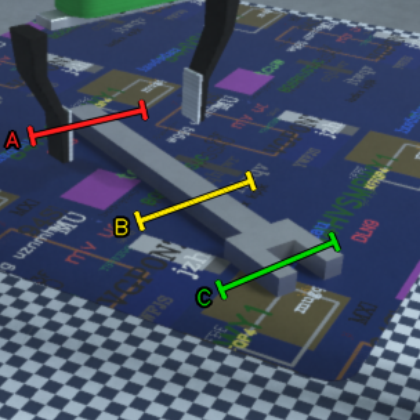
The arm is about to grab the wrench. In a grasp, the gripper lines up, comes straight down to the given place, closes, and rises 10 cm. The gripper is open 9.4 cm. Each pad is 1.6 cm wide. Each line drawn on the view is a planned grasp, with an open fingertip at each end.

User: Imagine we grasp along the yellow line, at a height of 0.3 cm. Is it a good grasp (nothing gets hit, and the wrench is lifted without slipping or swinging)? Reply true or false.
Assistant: true
